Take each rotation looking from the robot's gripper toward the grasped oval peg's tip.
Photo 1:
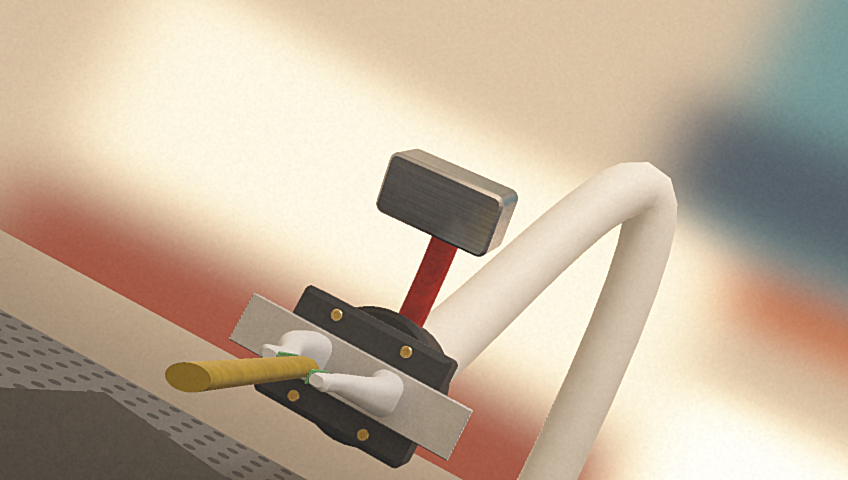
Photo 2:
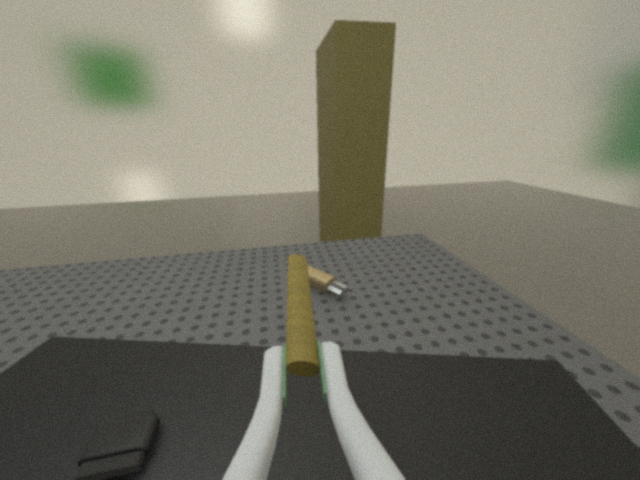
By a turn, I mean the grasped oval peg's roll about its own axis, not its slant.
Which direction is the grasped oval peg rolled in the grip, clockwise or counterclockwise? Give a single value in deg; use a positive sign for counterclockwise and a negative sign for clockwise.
-18

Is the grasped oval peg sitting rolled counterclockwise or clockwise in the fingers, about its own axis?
Clockwise
